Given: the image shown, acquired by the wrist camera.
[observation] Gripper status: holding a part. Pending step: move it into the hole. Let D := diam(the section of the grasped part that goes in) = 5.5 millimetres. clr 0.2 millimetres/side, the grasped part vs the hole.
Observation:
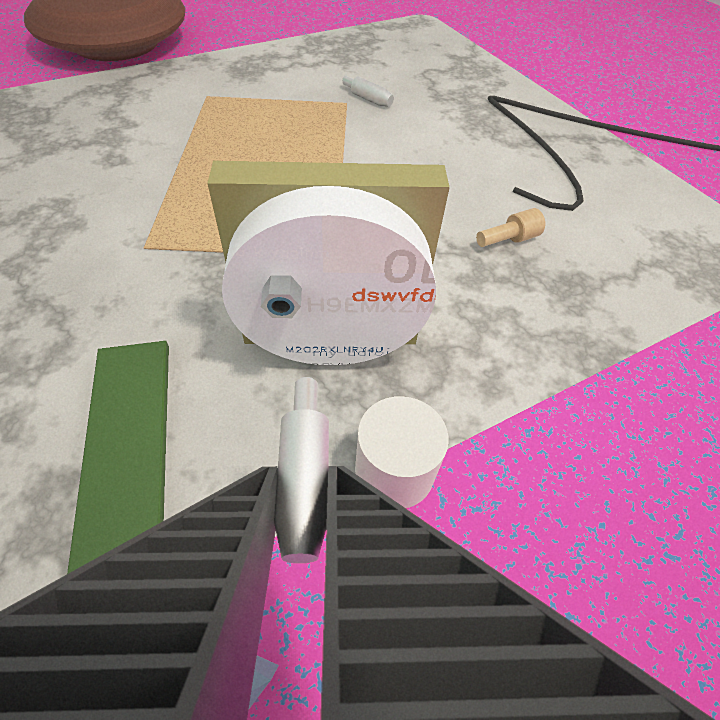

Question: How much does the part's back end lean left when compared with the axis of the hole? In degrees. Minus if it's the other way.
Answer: 0
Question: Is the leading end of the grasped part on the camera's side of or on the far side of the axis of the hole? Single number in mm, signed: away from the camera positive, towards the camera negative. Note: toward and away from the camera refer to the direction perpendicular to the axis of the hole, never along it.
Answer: -20.3
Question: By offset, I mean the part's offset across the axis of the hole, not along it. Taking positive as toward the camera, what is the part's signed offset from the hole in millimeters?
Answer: +20.3 mm
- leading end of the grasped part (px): (306, 381)
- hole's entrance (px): (280, 306)
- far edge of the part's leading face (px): (306, 385)
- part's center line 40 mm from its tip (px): (300, 553)
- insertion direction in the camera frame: [-0.02, -0.81, 0.59]
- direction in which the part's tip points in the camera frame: [-0.03, -0.81, 0.58]
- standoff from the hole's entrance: 42.0 mm
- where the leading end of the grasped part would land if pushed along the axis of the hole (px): (311, 261)
